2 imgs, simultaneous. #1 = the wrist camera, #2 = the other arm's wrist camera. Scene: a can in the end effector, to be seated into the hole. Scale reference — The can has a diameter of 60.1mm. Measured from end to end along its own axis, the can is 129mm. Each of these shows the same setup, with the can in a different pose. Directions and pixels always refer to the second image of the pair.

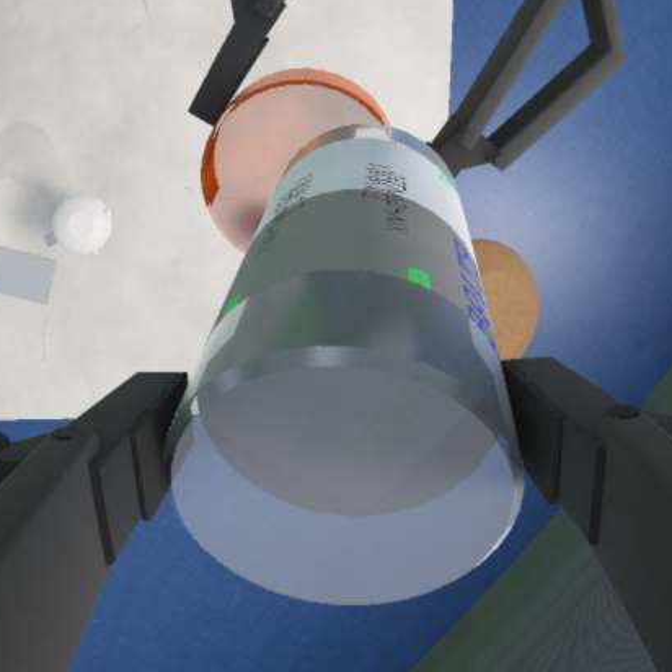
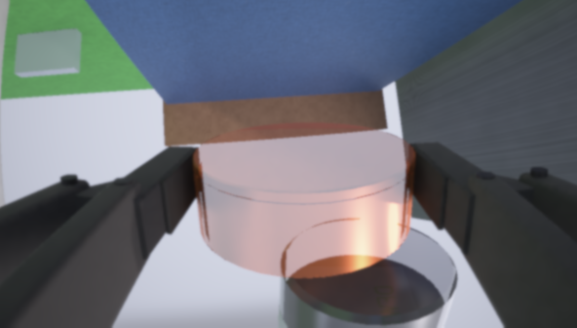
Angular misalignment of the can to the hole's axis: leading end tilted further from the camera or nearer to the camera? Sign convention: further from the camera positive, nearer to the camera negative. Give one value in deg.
-3

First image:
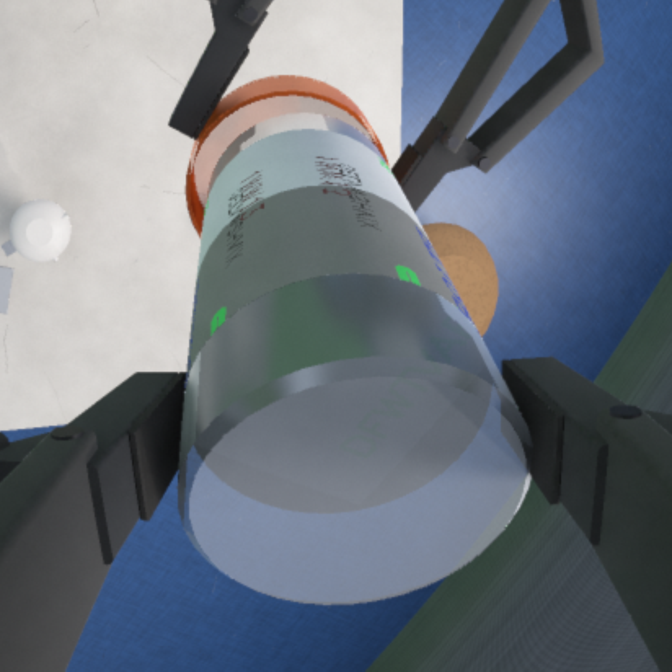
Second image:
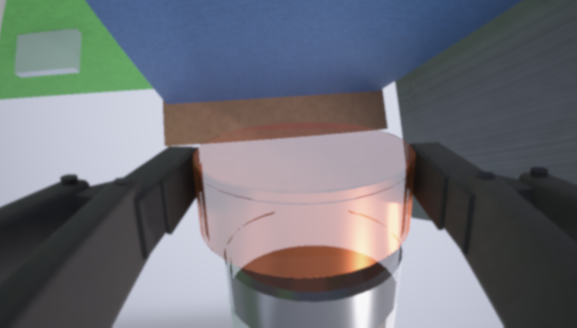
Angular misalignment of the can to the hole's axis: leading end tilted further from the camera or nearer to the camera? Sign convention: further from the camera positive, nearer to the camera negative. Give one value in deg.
0

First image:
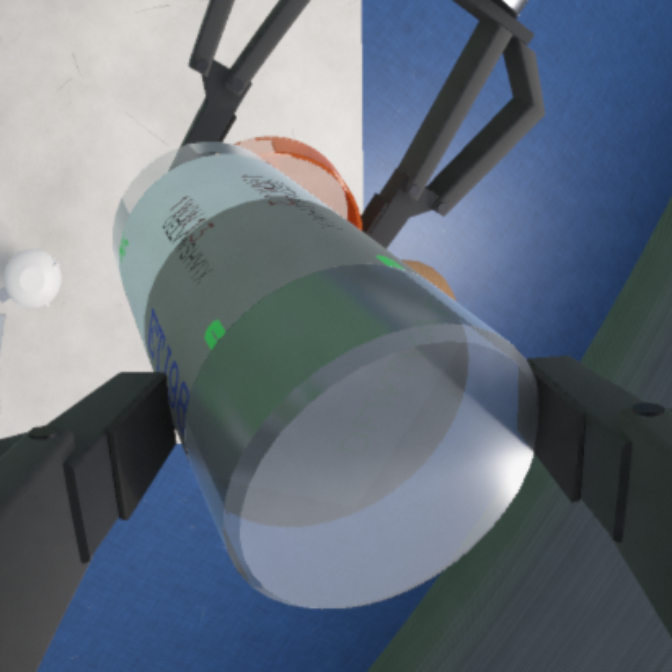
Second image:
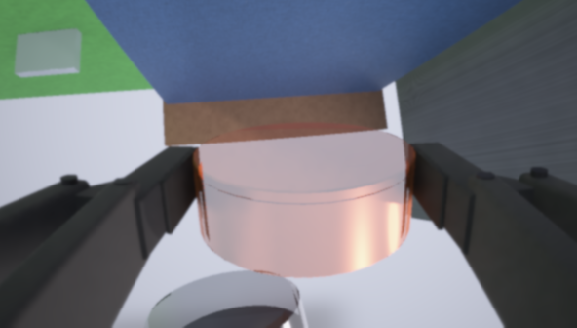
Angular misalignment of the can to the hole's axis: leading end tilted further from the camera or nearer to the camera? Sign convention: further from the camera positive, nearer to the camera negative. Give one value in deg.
10

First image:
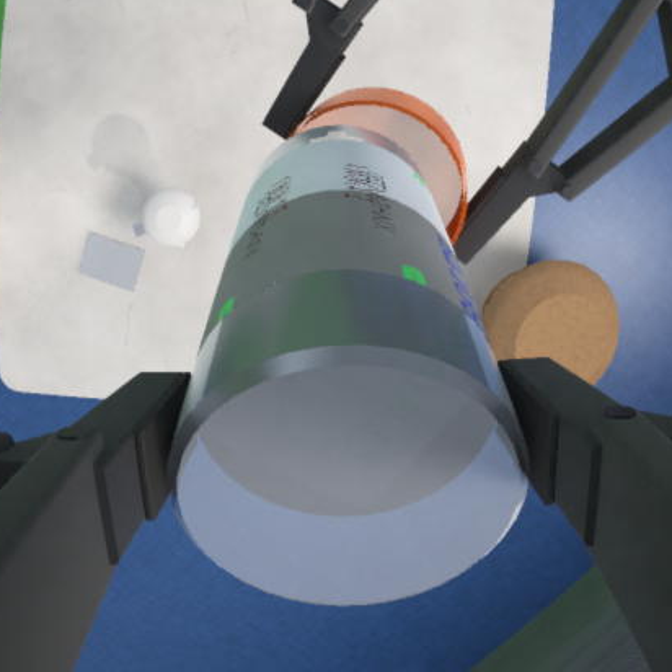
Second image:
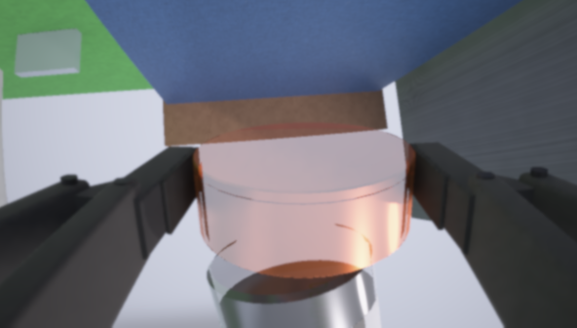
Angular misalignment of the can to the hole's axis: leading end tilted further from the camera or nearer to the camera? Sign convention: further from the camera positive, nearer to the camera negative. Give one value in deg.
6

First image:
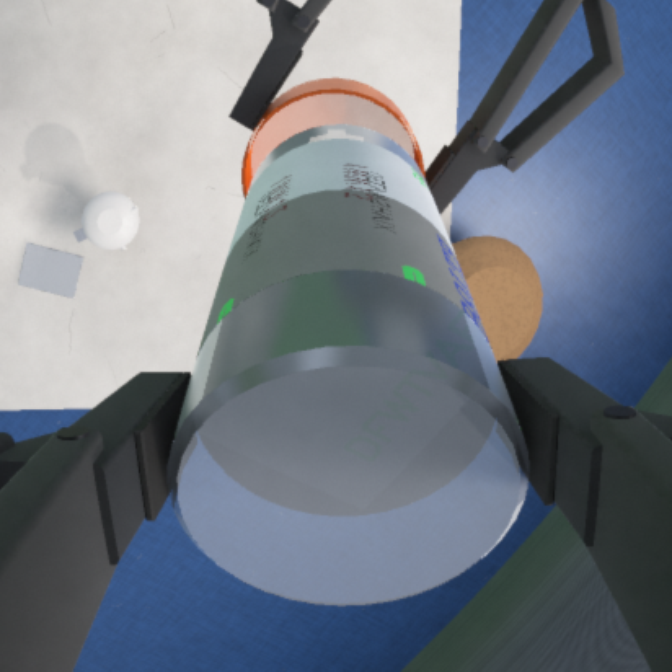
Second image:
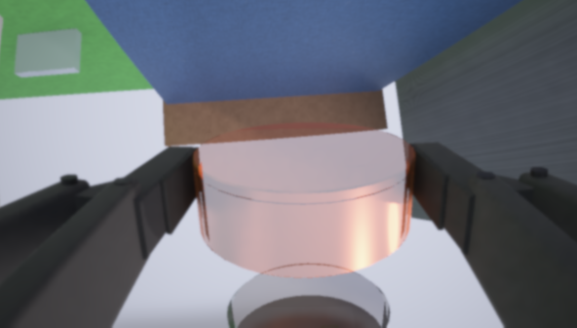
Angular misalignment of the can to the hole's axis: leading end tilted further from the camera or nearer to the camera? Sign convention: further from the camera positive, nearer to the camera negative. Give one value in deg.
0

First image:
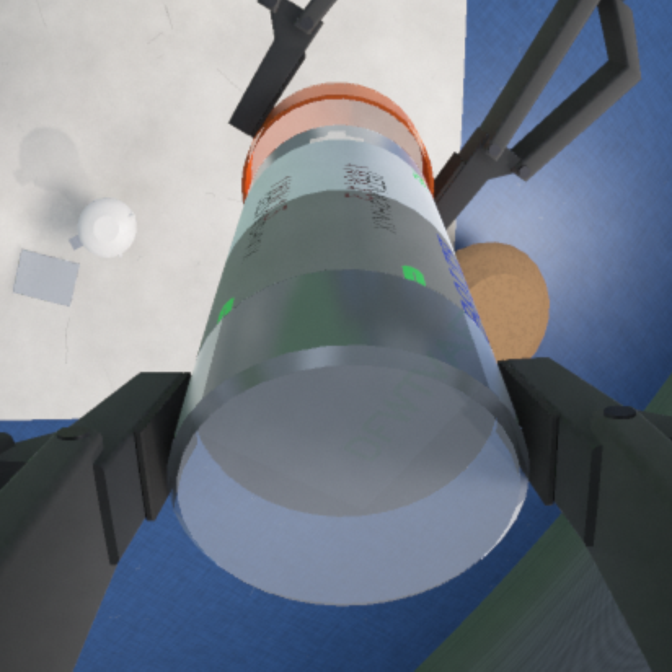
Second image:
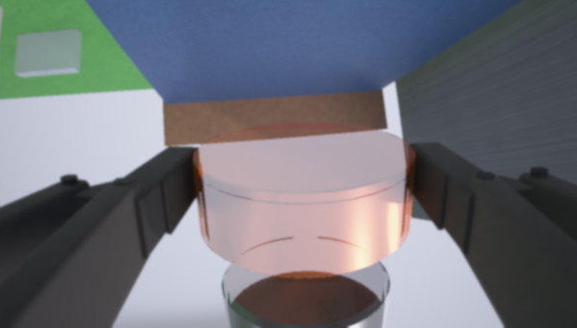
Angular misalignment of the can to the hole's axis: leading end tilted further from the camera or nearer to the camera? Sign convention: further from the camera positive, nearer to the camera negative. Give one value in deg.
0
